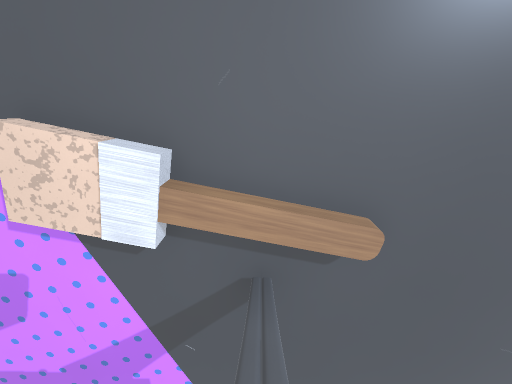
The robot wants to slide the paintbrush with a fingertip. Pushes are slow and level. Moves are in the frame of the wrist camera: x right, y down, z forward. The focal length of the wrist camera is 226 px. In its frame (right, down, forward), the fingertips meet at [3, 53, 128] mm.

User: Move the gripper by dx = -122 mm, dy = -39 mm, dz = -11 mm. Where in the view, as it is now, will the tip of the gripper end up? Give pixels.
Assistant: [26, 218]

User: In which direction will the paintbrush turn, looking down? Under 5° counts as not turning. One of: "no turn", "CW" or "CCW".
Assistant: no turn
